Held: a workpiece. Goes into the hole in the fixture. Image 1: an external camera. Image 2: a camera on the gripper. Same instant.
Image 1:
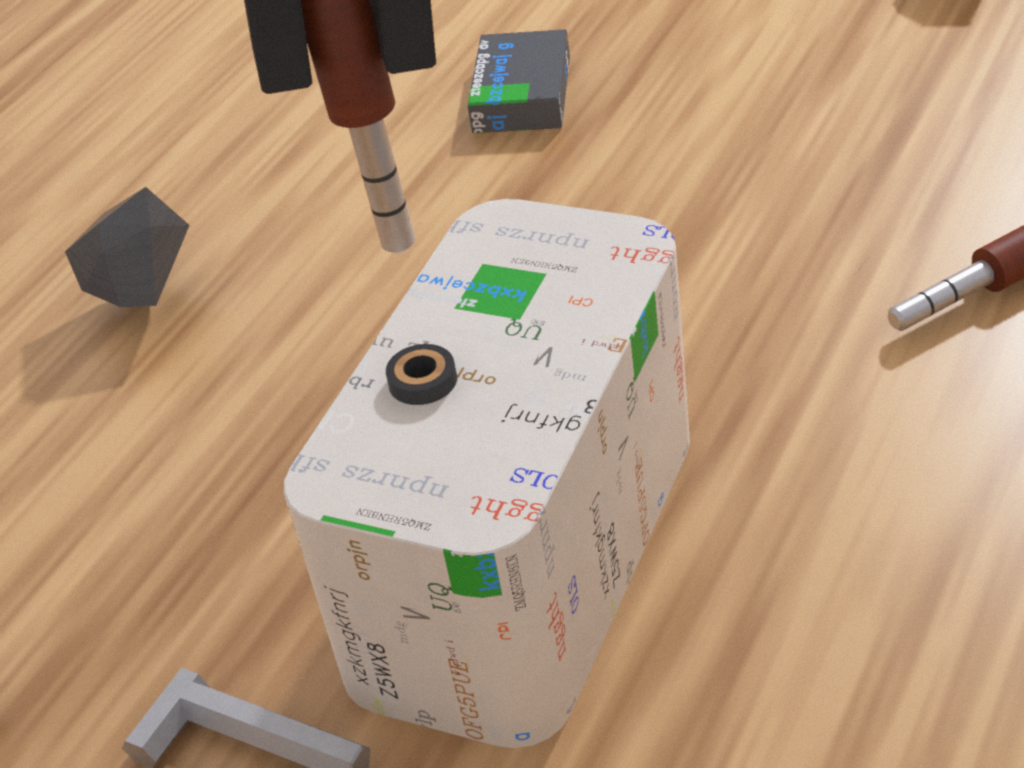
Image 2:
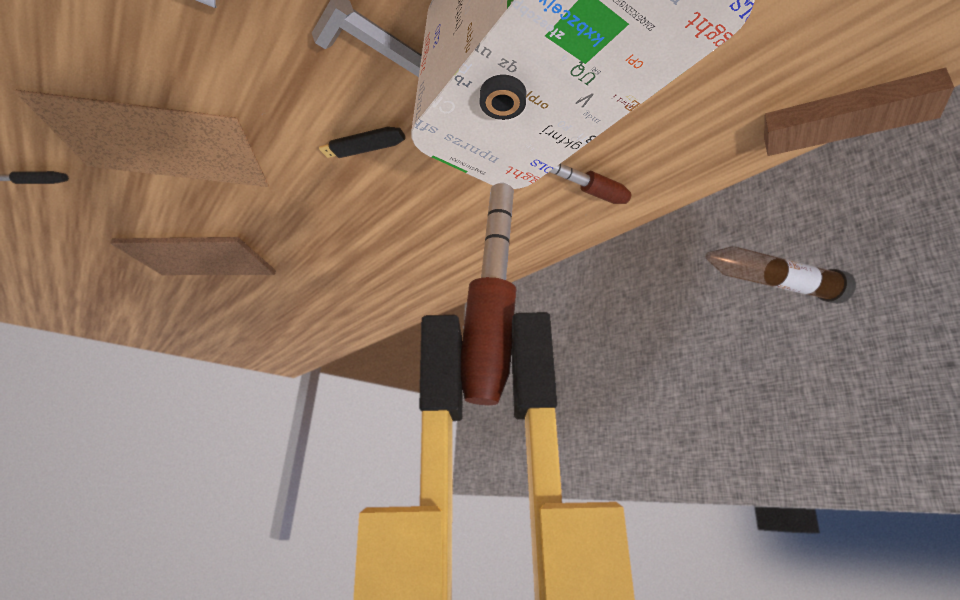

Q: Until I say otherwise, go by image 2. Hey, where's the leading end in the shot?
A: (502, 187)
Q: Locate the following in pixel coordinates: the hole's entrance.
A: (502, 103)
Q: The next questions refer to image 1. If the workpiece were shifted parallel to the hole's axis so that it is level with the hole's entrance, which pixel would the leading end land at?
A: (425, 365)
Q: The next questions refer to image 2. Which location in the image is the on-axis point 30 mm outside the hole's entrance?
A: (498, 188)
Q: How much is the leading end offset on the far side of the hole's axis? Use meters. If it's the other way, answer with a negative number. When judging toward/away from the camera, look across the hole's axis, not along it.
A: 0.0000
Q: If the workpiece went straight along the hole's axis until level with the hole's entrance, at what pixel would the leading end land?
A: (506, 103)
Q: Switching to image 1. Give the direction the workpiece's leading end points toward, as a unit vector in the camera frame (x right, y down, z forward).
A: [0.17, 0.73, 0.66]
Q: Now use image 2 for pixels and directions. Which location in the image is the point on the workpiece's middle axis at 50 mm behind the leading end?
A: (484, 365)
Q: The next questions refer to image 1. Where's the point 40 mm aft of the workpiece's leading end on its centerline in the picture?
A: (348, 58)
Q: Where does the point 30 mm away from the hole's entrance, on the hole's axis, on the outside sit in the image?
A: (393, 245)
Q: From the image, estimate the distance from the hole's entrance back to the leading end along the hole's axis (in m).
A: 0.0297 m
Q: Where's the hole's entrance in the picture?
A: (419, 366)
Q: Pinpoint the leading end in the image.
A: (399, 245)
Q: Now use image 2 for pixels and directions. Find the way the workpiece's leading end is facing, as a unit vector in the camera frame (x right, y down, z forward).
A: [0.10, -0.92, 0.39]
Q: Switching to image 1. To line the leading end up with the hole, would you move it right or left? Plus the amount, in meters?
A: Left, 0.0011 m
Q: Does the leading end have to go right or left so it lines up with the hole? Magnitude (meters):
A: Left, 0.0011 m
